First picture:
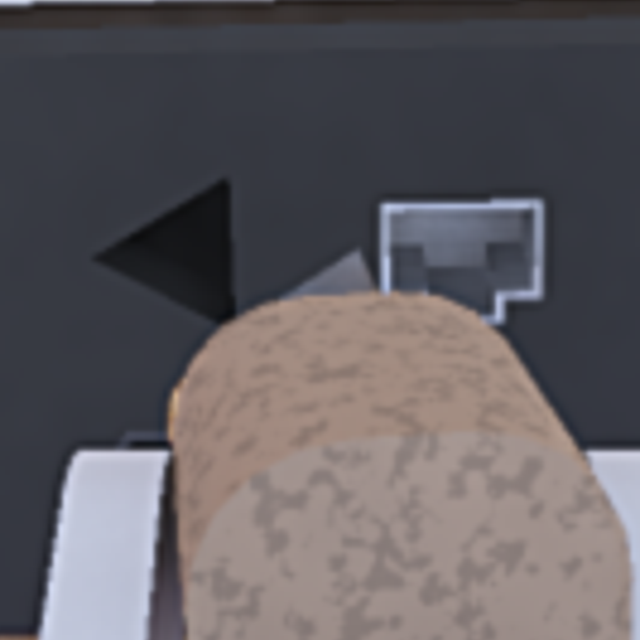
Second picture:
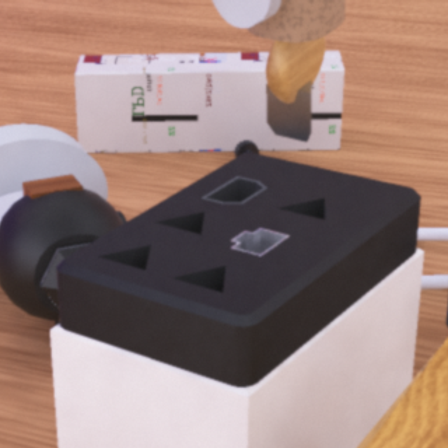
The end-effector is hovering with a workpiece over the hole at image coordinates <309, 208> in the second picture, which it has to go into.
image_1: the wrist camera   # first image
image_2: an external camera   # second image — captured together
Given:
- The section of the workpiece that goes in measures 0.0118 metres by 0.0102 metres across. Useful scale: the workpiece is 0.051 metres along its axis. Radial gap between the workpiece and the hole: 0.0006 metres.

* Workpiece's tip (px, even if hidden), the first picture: (307, 321)
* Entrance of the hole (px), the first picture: (185, 256)
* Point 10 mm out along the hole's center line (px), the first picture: (172, 292)
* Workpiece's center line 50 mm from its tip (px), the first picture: (412, 634)
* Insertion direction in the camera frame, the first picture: [0.00, -0.29, 0.96]
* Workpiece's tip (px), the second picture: (296, 134)
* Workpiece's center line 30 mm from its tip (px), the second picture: (295, 12)
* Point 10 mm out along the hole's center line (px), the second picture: (310, 171)
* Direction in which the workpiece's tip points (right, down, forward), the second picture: [0.10, 0.79, 0.61]
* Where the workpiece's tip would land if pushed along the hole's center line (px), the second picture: (293, 225)
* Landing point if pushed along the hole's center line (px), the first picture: (317, 232)
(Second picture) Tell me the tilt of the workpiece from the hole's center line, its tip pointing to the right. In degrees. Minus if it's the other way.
2
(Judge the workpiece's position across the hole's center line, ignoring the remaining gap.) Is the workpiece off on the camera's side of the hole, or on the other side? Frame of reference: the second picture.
the camera's side
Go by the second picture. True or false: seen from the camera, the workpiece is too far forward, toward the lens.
True
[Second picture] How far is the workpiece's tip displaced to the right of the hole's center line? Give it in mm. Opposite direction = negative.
-3.7
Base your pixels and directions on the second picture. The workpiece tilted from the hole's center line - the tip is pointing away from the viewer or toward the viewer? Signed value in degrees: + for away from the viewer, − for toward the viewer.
8
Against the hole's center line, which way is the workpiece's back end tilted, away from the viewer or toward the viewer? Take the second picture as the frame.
Toward
